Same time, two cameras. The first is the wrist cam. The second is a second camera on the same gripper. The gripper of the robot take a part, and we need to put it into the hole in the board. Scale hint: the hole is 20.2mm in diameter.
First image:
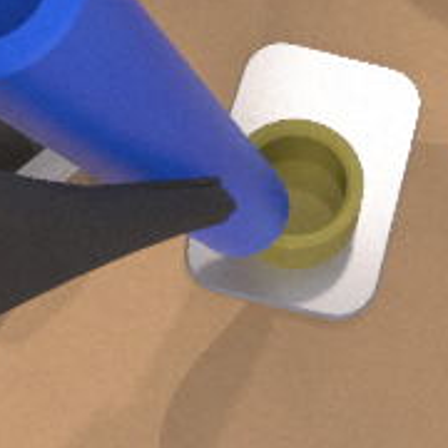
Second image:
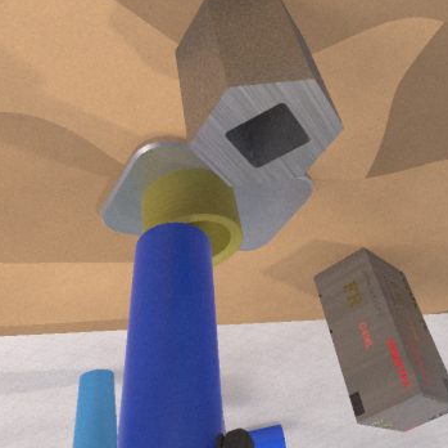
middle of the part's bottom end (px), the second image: (173, 249)

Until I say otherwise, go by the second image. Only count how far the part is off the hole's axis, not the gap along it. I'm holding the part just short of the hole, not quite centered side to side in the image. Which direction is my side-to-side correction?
Rightward.

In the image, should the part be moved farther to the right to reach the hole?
Yes
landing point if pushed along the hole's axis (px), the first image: (242, 220)
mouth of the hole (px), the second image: (194, 245)
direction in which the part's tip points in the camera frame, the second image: [-0.16, -0.56, 0.81]
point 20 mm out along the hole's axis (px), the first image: (295, 143)
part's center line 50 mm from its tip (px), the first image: (159, 136)
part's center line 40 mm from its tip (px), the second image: (171, 413)

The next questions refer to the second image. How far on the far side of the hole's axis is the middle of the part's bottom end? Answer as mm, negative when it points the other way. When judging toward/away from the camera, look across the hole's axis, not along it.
-11.7

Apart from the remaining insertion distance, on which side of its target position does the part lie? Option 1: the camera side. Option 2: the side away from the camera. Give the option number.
1
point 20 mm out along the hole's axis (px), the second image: (203, 313)

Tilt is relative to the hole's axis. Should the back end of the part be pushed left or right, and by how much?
Right, 4°

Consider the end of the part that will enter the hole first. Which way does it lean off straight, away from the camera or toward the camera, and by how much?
Away from the camera, 11°

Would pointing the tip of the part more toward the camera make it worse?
No
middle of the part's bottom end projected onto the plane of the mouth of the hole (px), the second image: (171, 223)
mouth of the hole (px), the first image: (295, 181)
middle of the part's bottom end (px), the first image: (240, 207)

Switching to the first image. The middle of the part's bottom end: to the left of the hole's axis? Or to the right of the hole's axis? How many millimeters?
left, 10.7 mm
